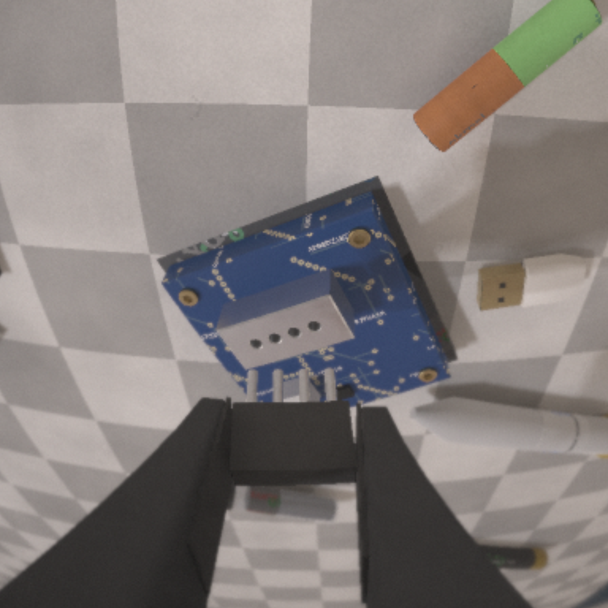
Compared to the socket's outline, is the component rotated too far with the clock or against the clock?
with

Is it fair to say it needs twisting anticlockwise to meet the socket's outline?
Yes

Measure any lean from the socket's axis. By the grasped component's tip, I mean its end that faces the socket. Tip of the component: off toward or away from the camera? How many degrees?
Toward, 5°

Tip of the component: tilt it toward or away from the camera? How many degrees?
Away, 5°

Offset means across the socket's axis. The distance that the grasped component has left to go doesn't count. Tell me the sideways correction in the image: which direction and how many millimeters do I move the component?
Left, 2 mm

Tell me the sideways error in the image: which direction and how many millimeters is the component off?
Right, 2 mm

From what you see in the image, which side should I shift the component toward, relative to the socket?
The left

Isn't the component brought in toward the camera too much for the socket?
Yes

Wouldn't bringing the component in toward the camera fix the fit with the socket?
No

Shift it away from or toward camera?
Away

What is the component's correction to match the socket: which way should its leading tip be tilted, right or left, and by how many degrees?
Right, 5 degrees

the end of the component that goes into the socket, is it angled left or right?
left
